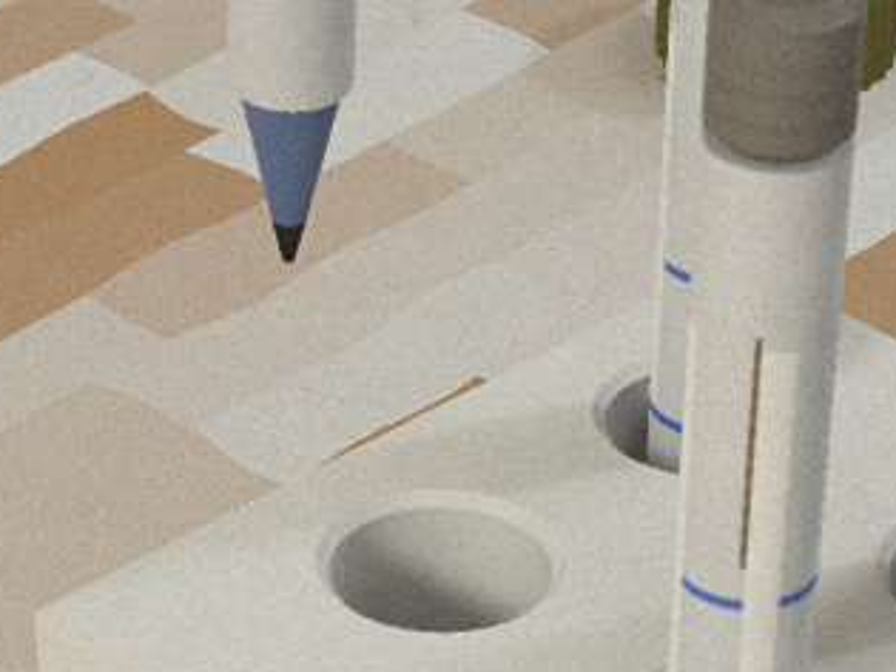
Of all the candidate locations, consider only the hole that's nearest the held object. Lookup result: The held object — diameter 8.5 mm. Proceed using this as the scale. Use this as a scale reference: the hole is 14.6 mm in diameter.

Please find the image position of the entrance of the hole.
[440, 559]
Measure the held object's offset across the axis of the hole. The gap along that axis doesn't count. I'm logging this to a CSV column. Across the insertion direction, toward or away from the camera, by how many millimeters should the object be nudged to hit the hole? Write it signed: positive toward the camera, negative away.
23.6
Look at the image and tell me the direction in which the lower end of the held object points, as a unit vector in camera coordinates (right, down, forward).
[-0.04, 0.76, 0.65]
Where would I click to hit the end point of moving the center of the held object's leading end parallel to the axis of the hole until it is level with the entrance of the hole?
[290, 366]
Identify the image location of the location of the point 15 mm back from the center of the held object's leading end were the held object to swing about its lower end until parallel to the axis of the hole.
[285, 63]
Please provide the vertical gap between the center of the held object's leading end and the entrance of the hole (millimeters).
8.6 mm
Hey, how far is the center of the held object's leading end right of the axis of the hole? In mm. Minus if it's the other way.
-10.2
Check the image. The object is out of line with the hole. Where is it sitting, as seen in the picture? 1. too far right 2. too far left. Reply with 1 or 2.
2
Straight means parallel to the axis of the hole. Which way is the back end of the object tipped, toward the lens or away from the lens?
Toward the lens
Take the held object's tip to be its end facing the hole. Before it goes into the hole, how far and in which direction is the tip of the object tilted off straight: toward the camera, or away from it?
4° away from the camera
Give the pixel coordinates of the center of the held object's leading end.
[288, 260]
